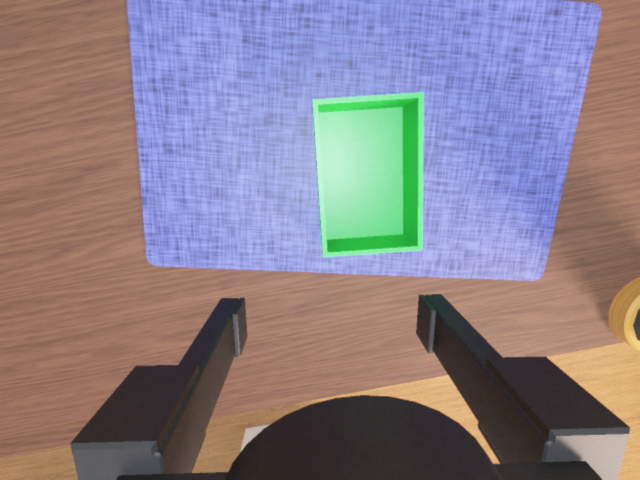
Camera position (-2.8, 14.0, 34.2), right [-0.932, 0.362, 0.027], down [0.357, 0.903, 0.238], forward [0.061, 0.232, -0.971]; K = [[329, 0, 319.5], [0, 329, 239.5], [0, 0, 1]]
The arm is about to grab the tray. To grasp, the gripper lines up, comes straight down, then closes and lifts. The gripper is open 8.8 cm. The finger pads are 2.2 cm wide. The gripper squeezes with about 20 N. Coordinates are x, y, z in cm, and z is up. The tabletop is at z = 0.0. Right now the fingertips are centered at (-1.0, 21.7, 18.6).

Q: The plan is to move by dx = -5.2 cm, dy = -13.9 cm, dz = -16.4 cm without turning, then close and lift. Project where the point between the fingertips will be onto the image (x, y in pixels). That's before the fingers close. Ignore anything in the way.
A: (320, 78)

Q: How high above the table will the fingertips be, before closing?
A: 2.2 cm

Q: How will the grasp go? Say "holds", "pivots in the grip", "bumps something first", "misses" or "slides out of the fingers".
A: misses

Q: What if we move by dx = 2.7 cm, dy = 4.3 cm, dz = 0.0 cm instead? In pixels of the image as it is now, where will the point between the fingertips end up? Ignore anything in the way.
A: (313, 399)

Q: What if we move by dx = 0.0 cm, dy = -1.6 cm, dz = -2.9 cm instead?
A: (319, 270)

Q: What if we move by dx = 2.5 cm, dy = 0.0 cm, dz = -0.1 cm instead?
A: (287, 331)

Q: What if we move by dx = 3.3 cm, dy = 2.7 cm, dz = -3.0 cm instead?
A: (295, 347)
